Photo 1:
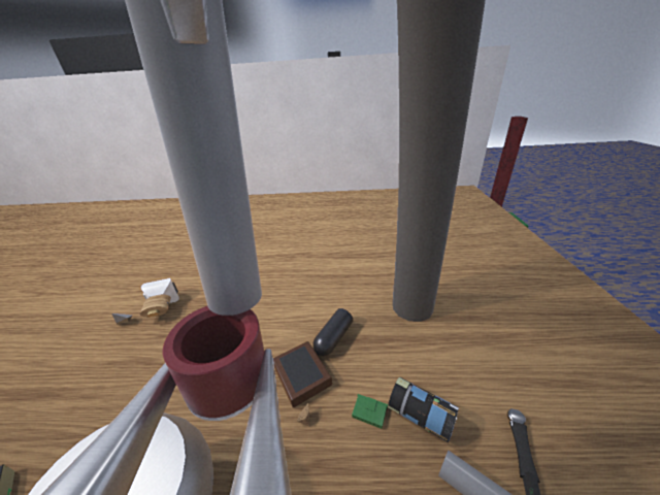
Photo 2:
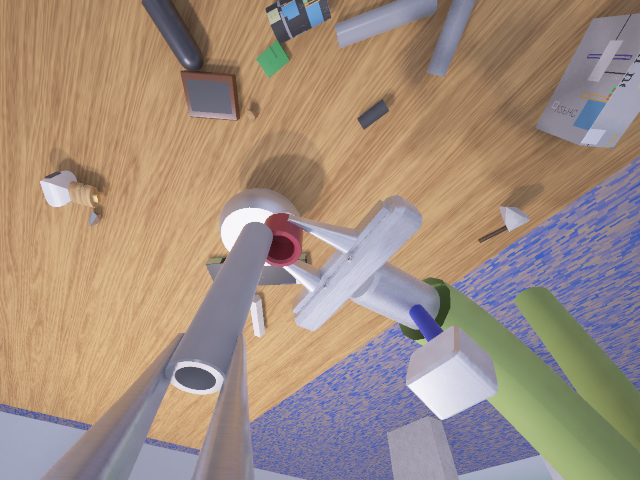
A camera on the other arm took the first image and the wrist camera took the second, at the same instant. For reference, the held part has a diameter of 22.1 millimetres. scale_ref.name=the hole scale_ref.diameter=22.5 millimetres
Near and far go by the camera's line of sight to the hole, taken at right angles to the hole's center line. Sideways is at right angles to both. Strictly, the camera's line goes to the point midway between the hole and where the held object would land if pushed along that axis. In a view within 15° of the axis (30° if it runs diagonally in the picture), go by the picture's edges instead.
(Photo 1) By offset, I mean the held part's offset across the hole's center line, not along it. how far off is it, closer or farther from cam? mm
farther, 15 mm

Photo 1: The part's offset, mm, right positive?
11 mm

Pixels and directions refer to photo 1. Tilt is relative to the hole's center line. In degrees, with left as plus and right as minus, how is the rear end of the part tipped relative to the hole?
-2°

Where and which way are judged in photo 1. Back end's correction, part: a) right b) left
b

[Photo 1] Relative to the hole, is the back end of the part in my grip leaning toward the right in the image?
Yes
